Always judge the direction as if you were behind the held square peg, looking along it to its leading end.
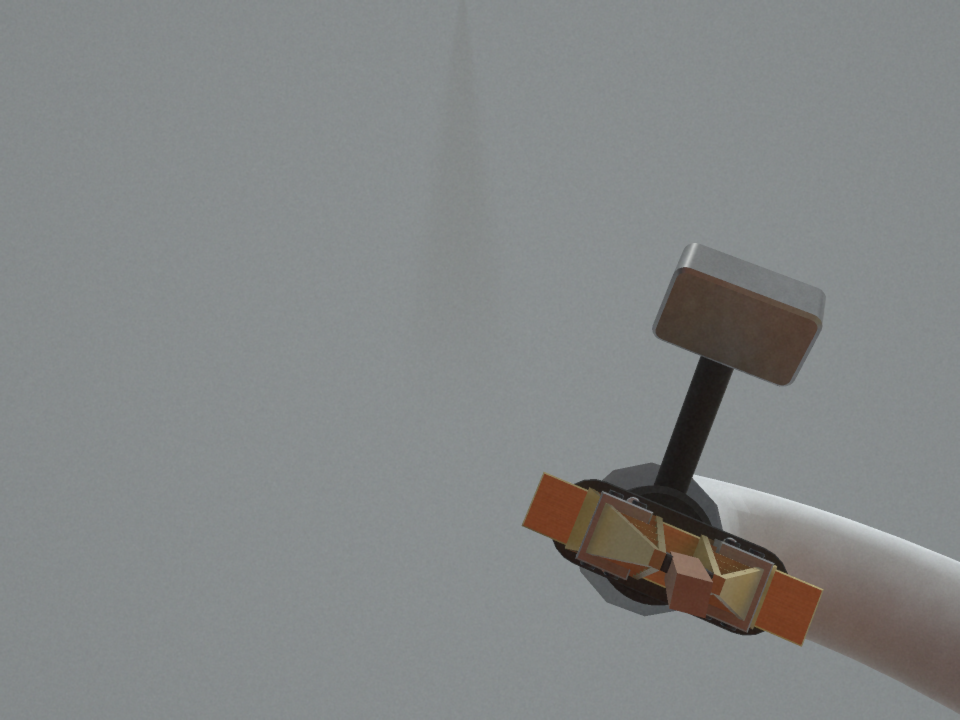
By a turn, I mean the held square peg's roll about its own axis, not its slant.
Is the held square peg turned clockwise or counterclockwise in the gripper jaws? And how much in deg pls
9.0° clockwise
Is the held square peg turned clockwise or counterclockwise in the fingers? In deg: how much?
9.0° clockwise
